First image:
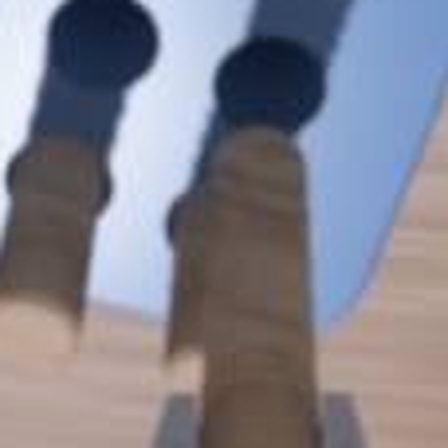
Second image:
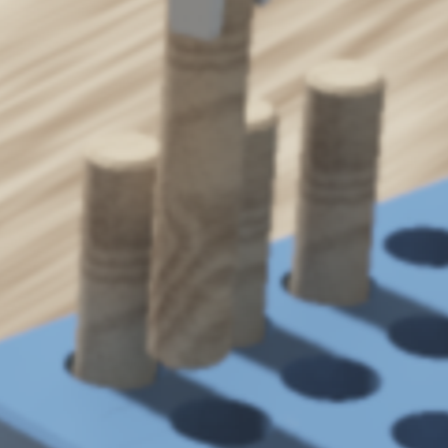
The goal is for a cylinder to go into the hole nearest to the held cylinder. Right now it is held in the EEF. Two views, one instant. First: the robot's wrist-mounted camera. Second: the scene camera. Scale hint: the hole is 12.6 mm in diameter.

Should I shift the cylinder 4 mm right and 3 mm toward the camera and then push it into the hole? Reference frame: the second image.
Yes. It's already straight, so go ahead.
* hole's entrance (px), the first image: (269, 87)
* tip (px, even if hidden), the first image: (259, 165)
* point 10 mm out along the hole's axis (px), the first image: (270, 134)
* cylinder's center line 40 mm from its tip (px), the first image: (259, 402)
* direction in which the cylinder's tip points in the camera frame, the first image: [0.00, -0.32, 0.95]
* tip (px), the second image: (188, 354)
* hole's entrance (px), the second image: (221, 422)
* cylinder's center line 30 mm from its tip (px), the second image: (202, 123)
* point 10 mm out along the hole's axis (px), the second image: (226, 346)
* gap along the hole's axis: 7 mm
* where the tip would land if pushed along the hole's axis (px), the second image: (185, 406)
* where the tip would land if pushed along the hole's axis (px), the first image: (259, 132)
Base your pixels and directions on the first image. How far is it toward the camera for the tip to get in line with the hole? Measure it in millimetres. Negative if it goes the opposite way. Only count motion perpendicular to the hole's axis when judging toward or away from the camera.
6
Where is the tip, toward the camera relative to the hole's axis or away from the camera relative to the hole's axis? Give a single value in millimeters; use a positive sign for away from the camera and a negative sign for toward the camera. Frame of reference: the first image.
6
